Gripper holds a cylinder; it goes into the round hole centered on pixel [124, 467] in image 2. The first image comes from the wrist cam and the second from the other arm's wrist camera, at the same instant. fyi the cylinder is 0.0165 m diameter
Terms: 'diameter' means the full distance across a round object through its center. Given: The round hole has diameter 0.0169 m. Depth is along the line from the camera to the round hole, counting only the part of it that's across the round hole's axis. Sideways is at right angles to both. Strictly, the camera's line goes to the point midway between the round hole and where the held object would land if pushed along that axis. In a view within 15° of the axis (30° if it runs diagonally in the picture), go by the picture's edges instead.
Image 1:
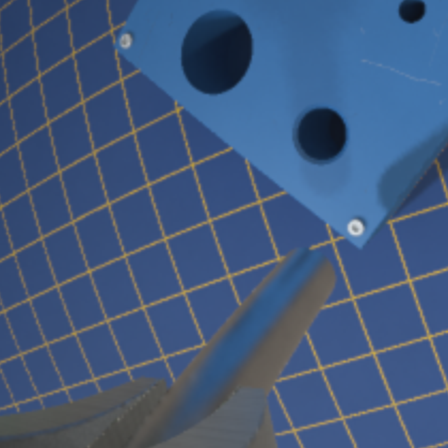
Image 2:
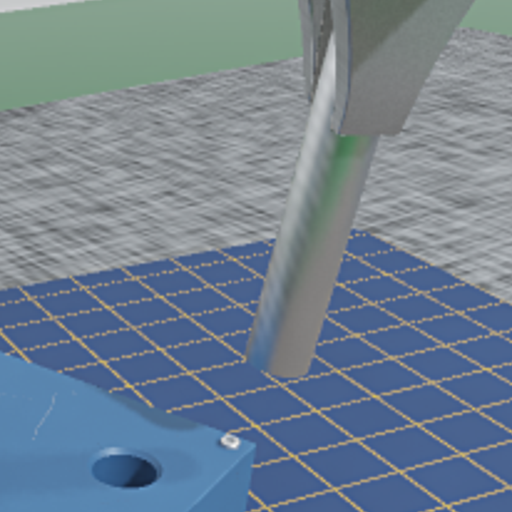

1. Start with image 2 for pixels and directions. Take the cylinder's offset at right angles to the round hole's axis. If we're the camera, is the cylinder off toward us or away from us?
away from us

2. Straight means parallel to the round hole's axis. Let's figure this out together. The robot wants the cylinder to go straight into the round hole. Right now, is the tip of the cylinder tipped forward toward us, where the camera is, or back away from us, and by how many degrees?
Forward toward us, 2 degrees.

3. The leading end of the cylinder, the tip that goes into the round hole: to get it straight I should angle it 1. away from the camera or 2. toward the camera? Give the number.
1

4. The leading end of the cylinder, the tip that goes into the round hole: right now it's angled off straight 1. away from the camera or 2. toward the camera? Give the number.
2

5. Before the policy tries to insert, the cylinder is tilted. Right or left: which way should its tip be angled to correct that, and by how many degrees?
Right, 6 degrees

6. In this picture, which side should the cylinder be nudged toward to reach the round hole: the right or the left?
It should be nudged toward the left.

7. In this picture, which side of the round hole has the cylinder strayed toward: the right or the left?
It has strayed toward the right.

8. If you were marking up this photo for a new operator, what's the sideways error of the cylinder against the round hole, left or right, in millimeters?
Right, 35 mm
